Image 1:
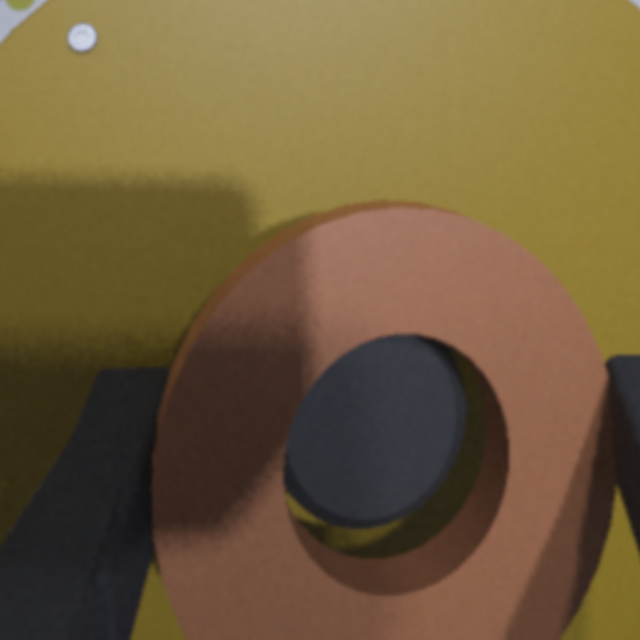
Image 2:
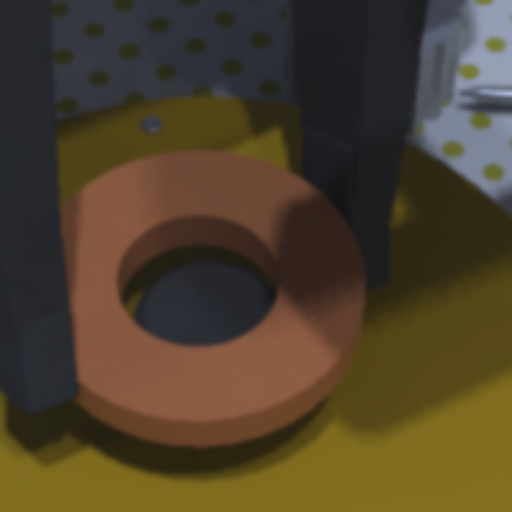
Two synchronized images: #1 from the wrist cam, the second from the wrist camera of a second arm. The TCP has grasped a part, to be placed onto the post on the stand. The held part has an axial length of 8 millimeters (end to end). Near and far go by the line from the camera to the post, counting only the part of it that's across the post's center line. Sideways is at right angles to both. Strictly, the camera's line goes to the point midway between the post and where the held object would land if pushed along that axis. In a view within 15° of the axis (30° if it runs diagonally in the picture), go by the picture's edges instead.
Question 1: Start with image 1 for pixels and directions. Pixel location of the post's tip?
(372, 421)
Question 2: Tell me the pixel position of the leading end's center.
(383, 434)
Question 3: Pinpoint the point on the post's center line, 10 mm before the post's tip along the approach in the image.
(391, 456)
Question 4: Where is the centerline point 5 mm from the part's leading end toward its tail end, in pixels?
(394, 450)
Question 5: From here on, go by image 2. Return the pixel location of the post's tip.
(208, 314)
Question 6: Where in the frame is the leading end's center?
(199, 308)
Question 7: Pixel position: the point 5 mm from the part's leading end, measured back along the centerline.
(198, 289)
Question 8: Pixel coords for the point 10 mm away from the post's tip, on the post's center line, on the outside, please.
(207, 275)
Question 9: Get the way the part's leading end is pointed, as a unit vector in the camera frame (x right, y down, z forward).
[-0.01, 0.46, 0.89]
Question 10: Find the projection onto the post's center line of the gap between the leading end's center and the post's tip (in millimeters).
1 mm
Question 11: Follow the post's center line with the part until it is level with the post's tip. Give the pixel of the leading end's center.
(199, 312)
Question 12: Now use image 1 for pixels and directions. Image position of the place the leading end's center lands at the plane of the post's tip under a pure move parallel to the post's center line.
(381, 430)
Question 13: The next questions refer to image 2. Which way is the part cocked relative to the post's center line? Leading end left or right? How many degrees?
0°
